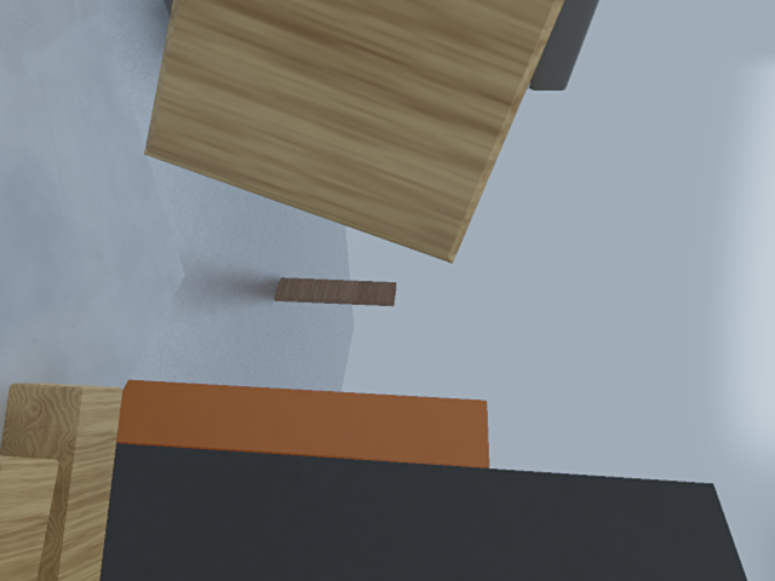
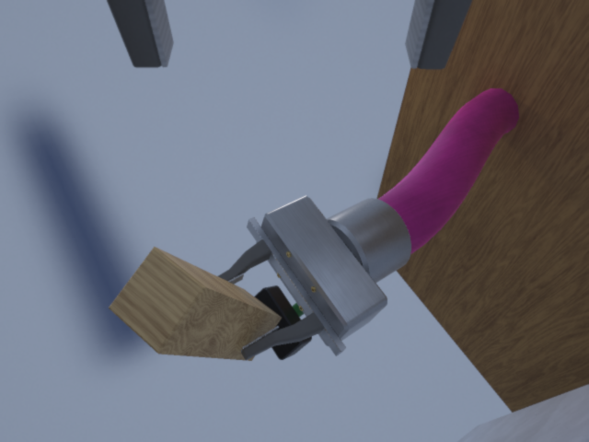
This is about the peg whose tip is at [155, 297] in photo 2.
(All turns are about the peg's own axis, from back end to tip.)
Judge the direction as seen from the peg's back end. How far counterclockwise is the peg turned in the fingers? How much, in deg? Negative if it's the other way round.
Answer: -19
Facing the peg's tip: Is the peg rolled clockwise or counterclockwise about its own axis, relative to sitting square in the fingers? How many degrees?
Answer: 19° counterclockwise
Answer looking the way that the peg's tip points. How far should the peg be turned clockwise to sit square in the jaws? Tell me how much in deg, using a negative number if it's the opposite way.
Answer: -19
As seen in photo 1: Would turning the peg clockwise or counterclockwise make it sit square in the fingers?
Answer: counterclockwise
